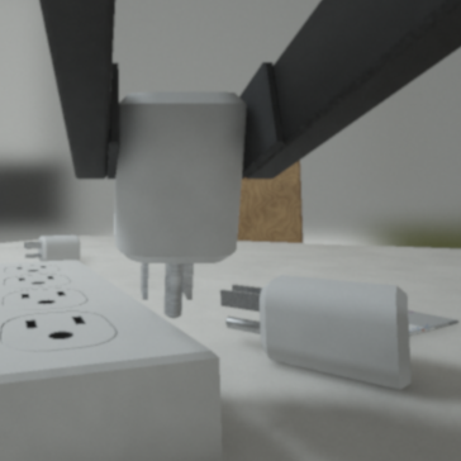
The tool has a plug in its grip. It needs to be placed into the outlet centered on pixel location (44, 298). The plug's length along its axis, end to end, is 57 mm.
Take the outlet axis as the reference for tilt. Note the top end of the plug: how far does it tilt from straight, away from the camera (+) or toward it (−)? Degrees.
-13°

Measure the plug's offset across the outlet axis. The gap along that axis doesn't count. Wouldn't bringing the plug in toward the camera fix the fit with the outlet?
No

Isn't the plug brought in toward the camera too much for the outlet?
Yes

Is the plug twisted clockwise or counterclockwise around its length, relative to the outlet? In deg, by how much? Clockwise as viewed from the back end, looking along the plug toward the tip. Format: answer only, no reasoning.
14° clockwise

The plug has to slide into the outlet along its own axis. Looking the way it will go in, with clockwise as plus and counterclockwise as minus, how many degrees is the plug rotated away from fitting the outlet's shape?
+14°
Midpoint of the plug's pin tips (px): (168, 304)
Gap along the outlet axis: 0.003 m
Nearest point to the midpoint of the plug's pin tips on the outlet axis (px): (44, 288)
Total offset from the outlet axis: 0.045 m
